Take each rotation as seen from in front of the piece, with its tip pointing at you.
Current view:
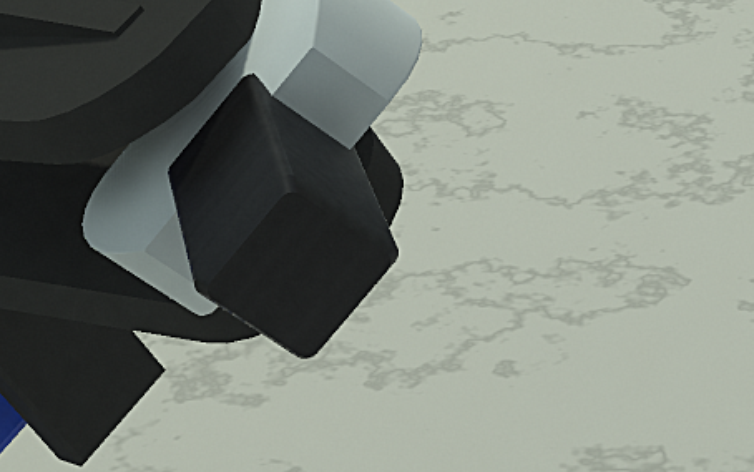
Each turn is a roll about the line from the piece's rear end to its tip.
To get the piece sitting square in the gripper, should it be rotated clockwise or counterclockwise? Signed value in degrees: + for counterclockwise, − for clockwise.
-17
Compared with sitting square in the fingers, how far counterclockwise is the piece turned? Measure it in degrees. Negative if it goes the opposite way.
17
